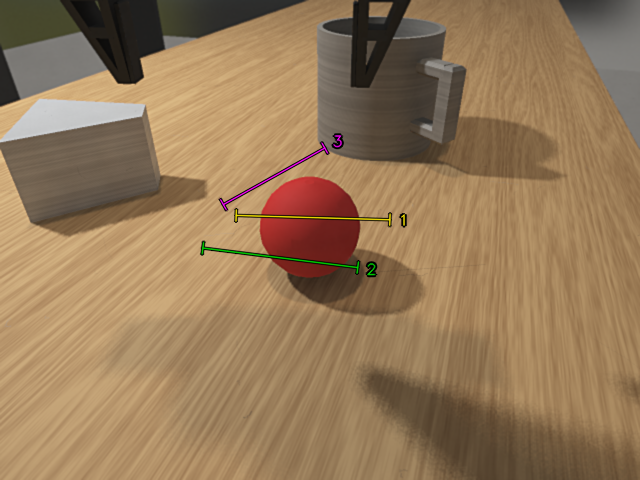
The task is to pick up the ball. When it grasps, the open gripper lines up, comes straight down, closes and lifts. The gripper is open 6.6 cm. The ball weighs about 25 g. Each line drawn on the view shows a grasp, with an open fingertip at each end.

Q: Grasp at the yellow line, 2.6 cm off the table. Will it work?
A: Yes.
